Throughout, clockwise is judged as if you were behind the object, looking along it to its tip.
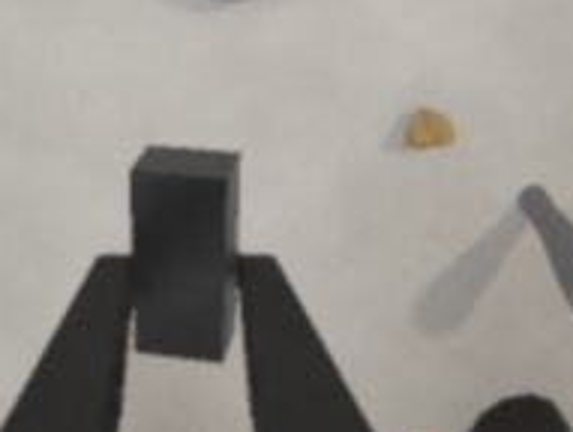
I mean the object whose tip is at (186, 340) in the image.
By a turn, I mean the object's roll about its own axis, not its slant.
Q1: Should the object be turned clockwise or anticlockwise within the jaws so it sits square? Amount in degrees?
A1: Anticlockwise, 13.1°
